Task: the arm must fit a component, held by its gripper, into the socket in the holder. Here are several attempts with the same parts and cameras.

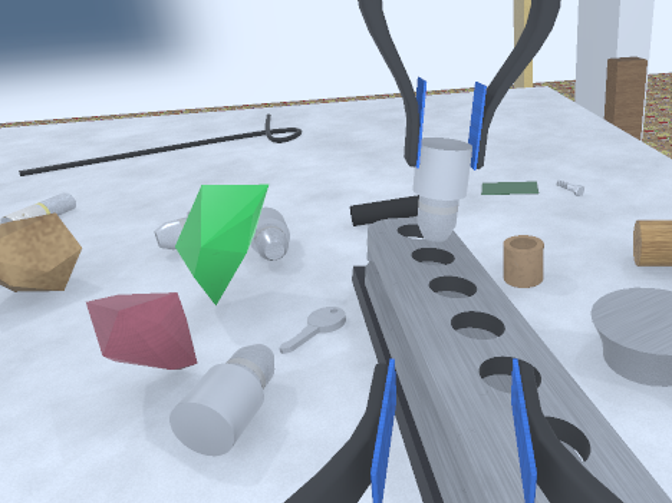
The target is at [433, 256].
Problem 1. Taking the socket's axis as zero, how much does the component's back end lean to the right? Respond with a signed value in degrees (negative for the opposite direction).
0
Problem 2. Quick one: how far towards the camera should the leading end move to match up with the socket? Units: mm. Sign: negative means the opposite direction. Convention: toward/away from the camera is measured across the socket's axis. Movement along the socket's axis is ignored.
0.0
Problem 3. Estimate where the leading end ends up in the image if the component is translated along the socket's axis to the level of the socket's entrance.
[433, 256]

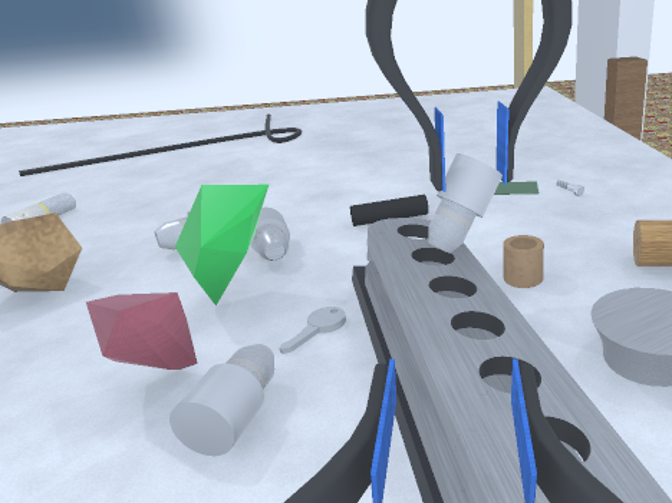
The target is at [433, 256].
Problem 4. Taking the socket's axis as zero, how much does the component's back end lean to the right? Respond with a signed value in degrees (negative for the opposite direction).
+20
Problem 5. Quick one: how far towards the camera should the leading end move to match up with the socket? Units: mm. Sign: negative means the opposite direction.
+3.4
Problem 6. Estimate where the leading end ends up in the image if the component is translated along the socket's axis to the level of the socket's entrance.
[438, 253]

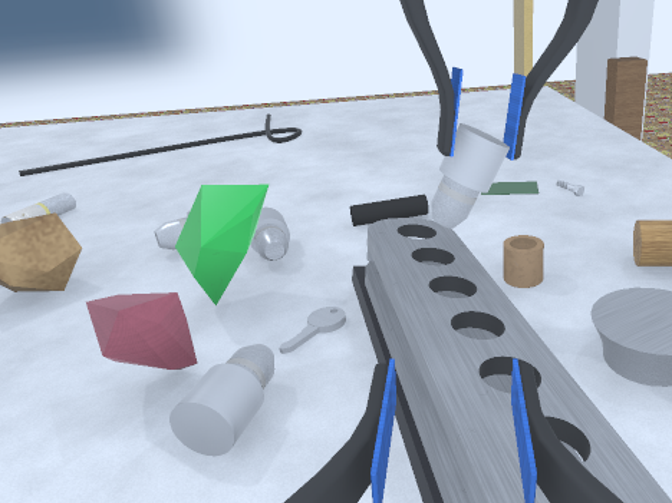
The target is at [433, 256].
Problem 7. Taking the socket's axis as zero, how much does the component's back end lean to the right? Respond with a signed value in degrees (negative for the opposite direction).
+19
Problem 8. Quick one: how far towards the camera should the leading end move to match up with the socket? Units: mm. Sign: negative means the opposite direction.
+1.0
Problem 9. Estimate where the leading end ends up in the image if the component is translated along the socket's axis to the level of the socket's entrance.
[439, 256]

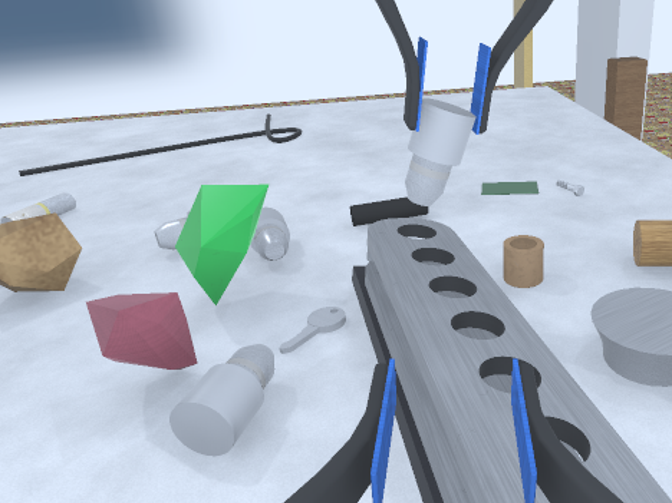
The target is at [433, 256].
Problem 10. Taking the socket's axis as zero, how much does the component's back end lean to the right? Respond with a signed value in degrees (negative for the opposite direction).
+12
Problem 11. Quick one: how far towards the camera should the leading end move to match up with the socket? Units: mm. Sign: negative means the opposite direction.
+1.1
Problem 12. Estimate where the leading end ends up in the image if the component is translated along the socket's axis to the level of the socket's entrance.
[415, 253]

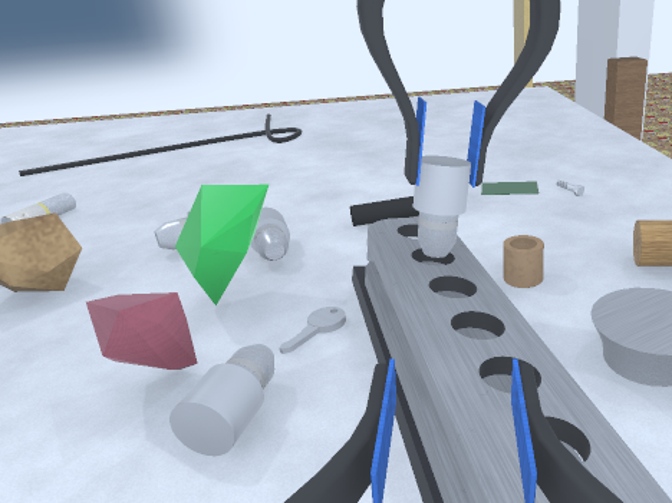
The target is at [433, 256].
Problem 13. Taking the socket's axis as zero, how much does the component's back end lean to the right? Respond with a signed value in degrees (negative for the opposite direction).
-1
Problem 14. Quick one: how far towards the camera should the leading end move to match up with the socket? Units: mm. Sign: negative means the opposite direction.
+0.3
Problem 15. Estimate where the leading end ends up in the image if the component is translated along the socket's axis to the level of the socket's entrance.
[435, 256]

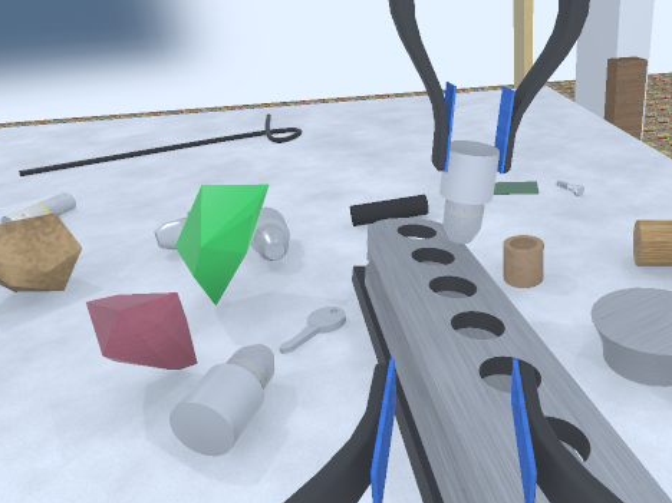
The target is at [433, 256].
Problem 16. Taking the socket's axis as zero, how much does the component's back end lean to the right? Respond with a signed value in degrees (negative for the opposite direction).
+1
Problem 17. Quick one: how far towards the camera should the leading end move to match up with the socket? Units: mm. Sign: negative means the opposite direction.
+3.6
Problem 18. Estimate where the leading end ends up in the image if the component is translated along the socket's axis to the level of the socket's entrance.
[458, 256]

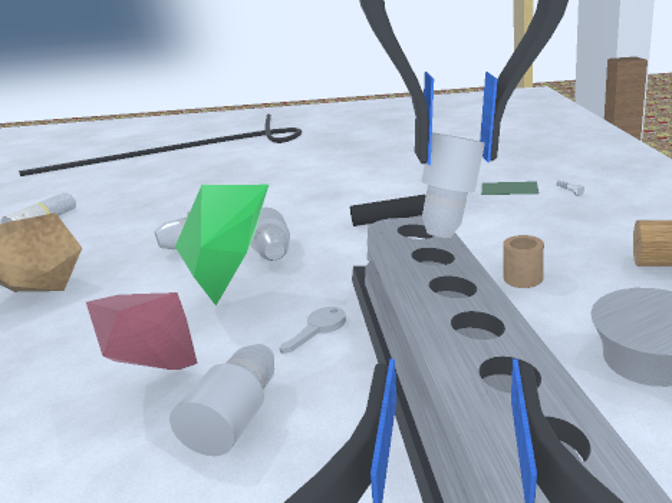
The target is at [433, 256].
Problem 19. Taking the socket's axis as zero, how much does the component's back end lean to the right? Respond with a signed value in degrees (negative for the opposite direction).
+5
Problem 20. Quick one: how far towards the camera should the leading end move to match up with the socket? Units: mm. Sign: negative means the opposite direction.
-6.6
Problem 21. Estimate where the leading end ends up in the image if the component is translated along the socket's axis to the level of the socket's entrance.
[436, 262]

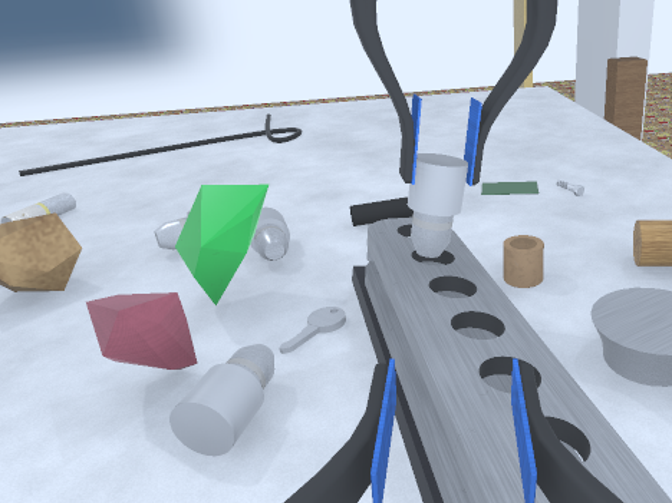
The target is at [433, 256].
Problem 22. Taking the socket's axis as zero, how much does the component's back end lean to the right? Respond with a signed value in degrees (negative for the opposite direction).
+2
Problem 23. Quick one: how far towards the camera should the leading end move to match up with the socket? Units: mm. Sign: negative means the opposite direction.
-3.9
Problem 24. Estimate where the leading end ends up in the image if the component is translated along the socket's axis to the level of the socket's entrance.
[427, 259]
